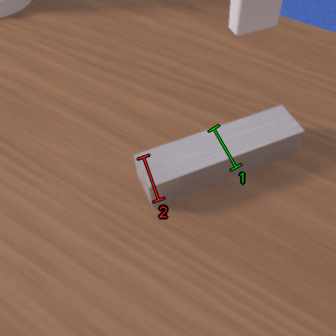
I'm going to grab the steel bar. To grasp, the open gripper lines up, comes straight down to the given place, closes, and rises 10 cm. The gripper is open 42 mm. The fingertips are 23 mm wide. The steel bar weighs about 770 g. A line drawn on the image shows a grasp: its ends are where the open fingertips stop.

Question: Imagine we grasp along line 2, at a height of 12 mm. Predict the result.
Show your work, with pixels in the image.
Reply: Open fingertips: (143, 157) and (158, 200)
Way in: clear.
The fingers overlap it by 12 mm from their tips.
Width at the pads: 33 mm
Once gripped, the pads press on it head-on.
Weight: about 770 g
Center of mass: (220, 153), 57 mm horizontally from the middle of where it's gripped
That's more twist than the pads can resist.
Answer: It swings in the fingers, since they grip too far from its center of mass.
